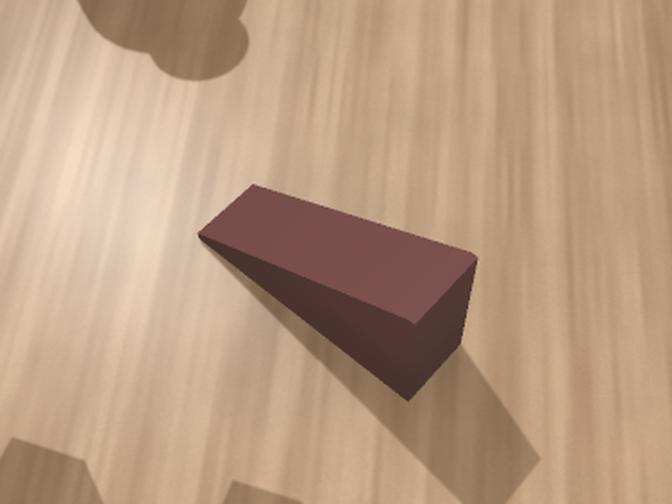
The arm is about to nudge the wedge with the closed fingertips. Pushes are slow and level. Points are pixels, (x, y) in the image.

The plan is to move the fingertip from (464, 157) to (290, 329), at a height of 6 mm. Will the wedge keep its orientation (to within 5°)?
No
